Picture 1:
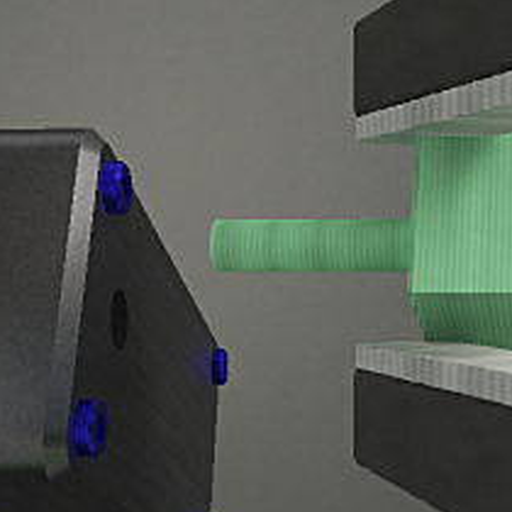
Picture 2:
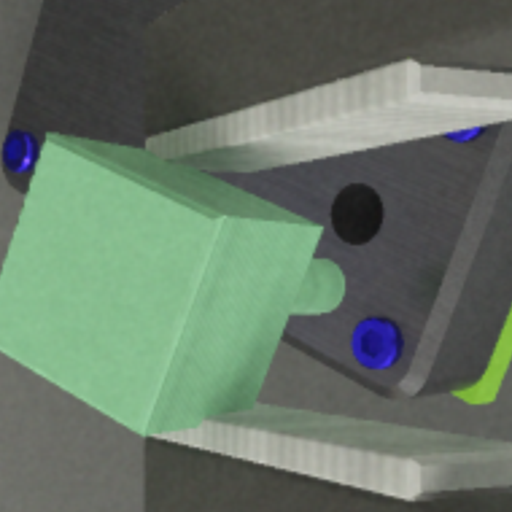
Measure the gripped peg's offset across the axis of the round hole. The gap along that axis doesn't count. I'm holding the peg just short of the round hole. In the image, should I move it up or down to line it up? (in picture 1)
down
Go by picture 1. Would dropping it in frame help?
Yes
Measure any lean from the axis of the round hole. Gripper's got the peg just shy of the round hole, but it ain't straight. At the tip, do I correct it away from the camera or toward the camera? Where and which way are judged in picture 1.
Toward
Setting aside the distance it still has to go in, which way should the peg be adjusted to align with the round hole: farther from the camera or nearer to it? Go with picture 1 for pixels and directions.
Farther
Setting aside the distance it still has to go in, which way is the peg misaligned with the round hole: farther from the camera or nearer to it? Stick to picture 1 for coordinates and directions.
Nearer
